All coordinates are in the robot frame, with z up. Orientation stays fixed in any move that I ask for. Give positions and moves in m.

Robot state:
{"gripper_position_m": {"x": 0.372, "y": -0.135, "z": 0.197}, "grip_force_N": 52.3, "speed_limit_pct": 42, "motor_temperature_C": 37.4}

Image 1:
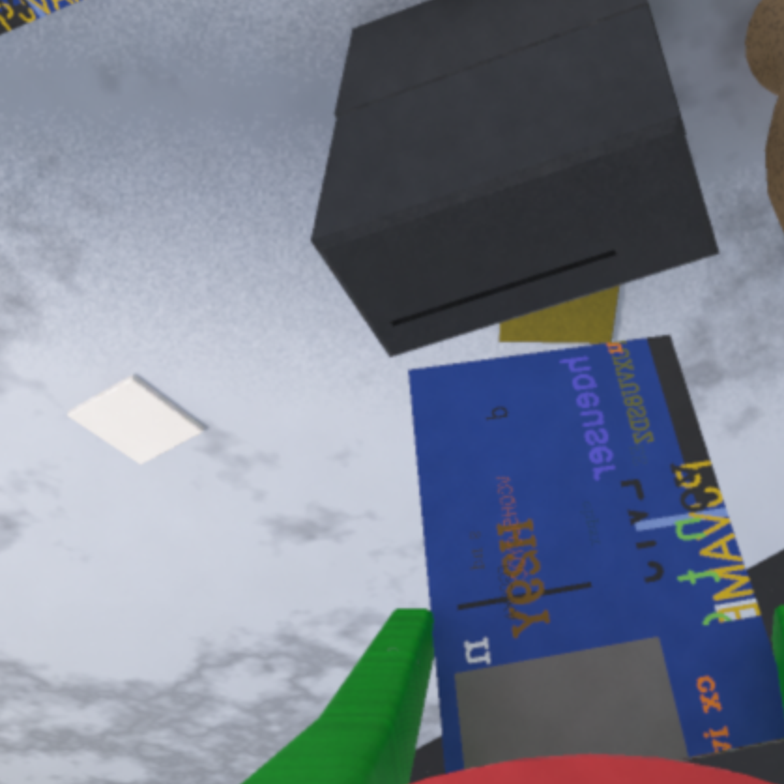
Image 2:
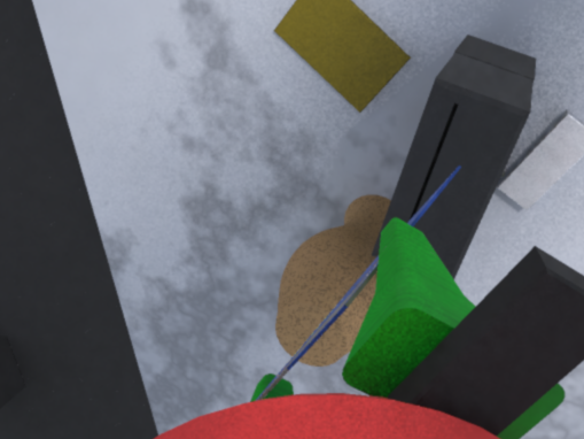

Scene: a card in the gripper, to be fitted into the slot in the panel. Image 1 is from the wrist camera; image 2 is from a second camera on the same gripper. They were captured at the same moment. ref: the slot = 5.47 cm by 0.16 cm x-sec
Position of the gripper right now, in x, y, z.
{"x": 0.372, "y": -0.135, "z": 0.197}
